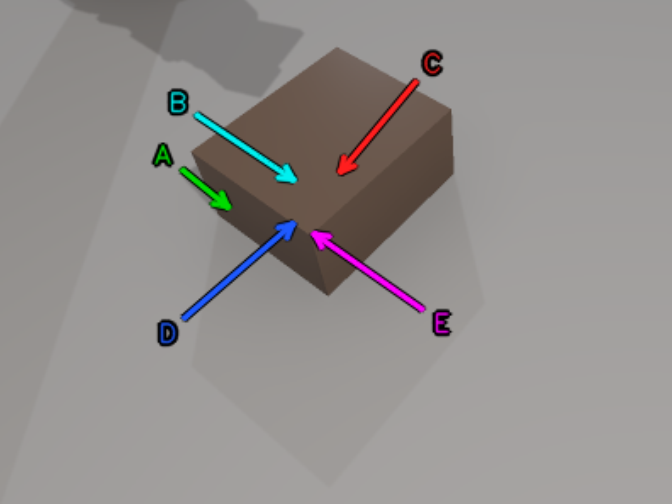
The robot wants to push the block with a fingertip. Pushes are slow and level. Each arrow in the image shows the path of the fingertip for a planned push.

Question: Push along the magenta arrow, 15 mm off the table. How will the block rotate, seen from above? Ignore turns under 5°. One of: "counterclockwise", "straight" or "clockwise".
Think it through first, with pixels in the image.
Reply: The push goes from (421, 309) to (314, 234).
In the image, it goes mostly left.
The center of mass is at (332, 163). Projected to the push's height, it's at (334, 170).
The push's line passes below the center of mass.
Pushing left, below the center of mass, turns it clockwise.
Answer: clockwise
